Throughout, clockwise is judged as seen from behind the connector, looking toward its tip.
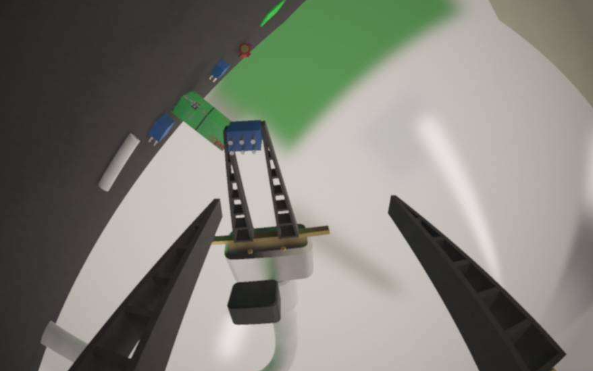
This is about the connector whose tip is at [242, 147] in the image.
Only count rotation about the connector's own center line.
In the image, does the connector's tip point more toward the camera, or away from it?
toward
